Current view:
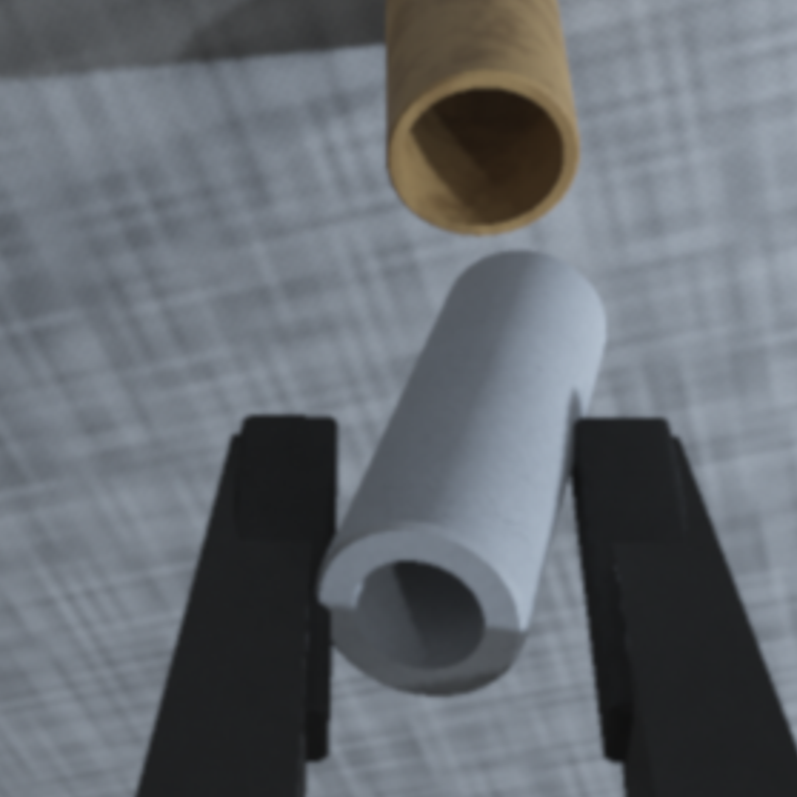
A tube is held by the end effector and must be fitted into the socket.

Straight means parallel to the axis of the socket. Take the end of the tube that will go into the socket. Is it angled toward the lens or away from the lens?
Away from the lens

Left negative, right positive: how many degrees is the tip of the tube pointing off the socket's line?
12°

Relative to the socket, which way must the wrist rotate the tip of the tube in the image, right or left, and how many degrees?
Left, 12 degrees

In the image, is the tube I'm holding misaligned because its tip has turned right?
Yes

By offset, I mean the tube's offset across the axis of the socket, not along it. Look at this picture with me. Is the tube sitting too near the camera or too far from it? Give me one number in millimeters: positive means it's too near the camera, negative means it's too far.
-10 mm

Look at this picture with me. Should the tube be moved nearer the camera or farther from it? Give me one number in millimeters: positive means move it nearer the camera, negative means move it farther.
+10 mm

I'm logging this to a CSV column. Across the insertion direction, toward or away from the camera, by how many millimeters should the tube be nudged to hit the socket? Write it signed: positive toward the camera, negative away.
10

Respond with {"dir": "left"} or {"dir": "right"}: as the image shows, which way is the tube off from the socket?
{"dir": "right"}

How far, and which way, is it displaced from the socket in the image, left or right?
3 mm right
